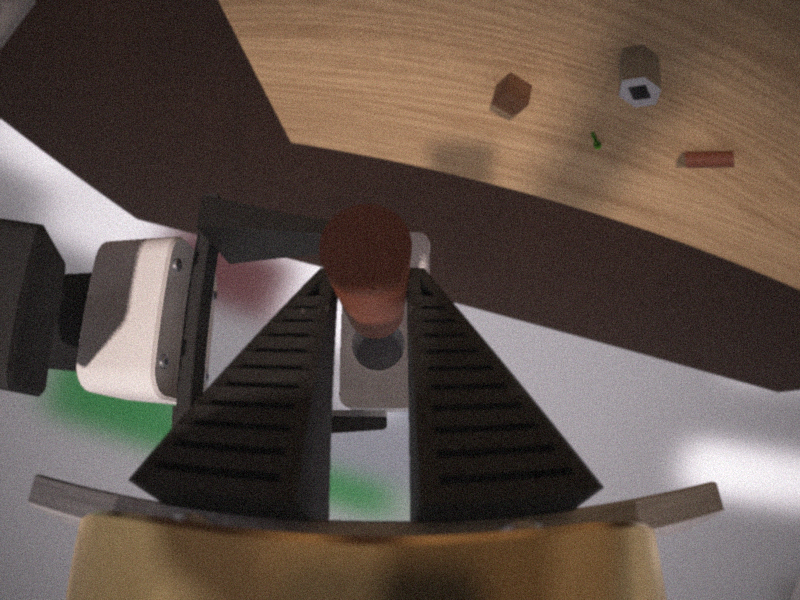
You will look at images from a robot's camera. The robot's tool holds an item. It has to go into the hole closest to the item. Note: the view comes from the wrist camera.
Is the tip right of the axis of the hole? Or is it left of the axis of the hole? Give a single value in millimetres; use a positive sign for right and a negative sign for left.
0.0
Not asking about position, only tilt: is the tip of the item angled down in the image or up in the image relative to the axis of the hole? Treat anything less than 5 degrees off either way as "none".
none
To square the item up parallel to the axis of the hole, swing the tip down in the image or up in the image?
Down
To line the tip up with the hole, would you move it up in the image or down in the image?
Down
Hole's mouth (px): (378, 344)
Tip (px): (375, 310)
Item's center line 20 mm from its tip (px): (372, 288)
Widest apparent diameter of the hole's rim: 53 px
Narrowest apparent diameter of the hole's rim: 51 px
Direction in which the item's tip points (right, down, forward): [-0.02, 0.25, 0.97]
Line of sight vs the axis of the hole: 12 degrees
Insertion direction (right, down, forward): [-0.02, 0.31, 0.95]
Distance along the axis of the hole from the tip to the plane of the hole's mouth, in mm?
Unclear when looking along the axis: about 20 to 35 mm. A side view would help.
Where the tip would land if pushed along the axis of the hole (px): (378, 333)
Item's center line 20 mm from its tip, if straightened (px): (372, 283)
